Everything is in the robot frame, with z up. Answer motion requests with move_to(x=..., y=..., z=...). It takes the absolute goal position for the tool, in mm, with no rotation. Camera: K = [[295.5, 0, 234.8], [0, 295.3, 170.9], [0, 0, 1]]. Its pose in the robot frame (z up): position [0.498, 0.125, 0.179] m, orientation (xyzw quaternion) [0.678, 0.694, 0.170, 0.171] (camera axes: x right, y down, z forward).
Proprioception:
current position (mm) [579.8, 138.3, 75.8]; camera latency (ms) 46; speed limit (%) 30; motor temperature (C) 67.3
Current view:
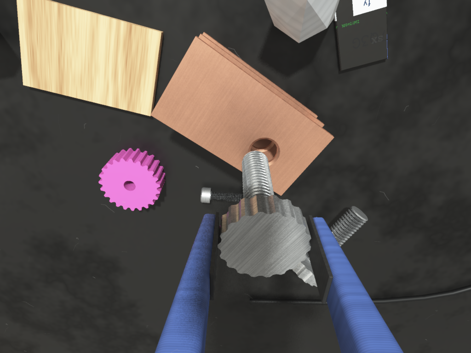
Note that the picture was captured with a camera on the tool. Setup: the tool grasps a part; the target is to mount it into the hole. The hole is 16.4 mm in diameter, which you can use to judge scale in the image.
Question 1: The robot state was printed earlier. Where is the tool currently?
[579.8, 138.3, 75.8]

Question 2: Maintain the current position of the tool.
move_to(x=579.8, y=138.3, z=75.8)

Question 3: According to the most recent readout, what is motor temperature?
67.3 C
